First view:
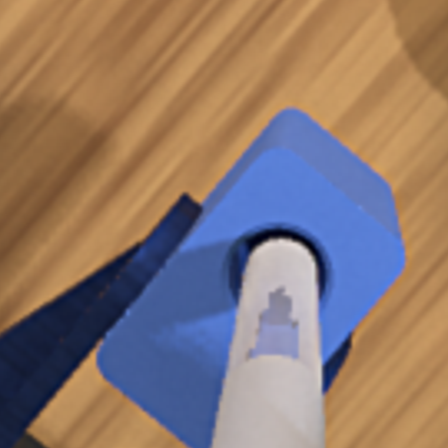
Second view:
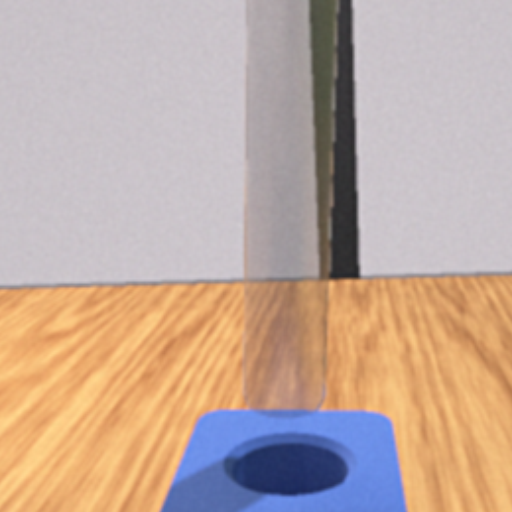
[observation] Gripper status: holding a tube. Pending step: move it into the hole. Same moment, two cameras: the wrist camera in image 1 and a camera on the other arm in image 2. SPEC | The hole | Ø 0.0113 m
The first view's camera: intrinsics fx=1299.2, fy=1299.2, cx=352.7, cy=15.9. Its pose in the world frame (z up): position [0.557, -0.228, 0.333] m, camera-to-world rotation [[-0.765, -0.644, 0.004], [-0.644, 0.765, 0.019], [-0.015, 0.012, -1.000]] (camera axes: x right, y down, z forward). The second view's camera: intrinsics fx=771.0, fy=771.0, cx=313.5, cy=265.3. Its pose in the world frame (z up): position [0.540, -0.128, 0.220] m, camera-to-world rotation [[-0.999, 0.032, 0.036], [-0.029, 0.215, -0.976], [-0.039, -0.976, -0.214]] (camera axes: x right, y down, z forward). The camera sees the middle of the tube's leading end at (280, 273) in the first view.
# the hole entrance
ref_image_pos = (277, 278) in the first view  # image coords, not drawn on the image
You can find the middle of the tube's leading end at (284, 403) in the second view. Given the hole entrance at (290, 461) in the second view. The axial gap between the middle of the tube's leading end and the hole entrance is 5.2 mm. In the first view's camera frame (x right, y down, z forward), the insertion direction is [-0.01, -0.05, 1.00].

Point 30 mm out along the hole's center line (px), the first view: (261, 359)
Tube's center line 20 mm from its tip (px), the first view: (277, 324)
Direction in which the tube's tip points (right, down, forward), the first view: [-0.04, -0.05, 1.00]
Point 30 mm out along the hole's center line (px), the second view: (288, 148)
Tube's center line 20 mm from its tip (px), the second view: (288, 199)
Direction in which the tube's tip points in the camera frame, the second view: [-0.03, 0.98, 0.21]
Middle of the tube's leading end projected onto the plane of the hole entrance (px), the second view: (284, 452)
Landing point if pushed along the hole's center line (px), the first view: (283, 262)

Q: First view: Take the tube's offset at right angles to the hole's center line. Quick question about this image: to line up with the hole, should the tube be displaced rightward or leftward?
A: It should be displaced leftward.

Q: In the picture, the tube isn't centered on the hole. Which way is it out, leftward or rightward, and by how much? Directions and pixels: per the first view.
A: Rightward, 1 mm

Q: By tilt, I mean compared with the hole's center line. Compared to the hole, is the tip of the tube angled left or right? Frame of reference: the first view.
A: Left.

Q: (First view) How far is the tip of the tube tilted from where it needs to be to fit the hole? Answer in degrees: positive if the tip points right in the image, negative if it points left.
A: -2°

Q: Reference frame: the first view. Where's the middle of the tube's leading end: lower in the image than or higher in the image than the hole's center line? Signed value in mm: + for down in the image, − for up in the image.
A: -2

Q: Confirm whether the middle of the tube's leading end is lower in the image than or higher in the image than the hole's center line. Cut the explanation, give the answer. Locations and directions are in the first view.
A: Higher
